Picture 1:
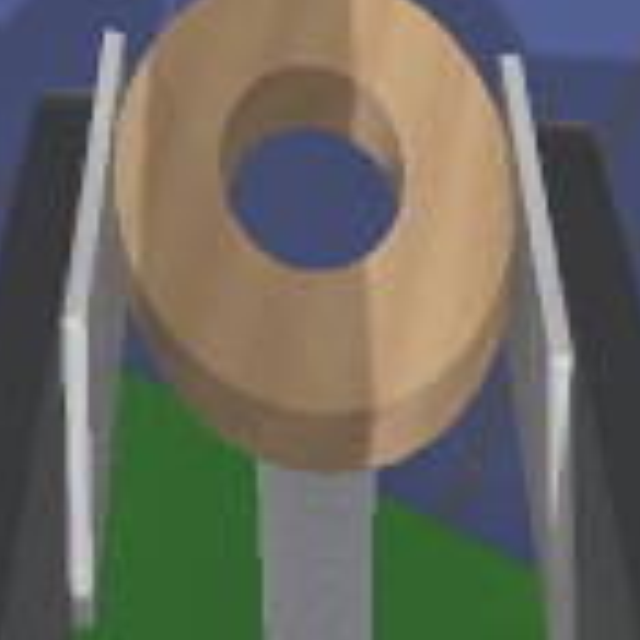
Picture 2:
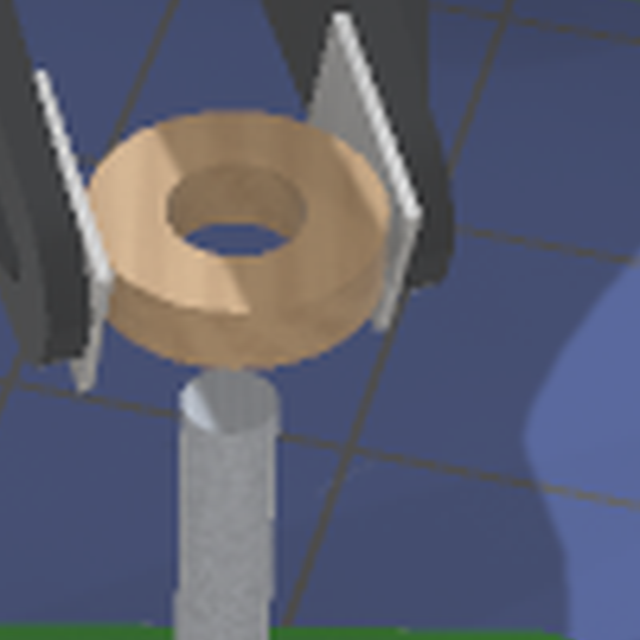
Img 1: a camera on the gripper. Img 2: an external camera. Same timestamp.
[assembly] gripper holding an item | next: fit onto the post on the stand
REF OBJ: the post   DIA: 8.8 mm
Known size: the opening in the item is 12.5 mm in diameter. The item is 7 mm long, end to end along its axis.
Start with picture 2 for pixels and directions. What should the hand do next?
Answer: It's lined up and straight, so push it straight on.
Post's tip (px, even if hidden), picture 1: (313, 369)
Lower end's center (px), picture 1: (312, 225)
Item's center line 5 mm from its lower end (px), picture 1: (311, 181)
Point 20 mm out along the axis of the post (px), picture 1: (310, 201)
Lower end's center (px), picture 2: (234, 269)
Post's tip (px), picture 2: (229, 401)
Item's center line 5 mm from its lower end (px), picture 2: (235, 226)
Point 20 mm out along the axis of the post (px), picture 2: (234, 235)
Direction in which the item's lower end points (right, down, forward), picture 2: [0.01, 0.70, 0.71]
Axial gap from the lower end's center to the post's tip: 16.5 mm
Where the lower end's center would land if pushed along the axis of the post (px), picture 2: (230, 404)
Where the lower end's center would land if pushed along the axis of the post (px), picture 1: (314, 362)
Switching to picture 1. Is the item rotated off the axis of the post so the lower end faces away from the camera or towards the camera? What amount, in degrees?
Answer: 0°
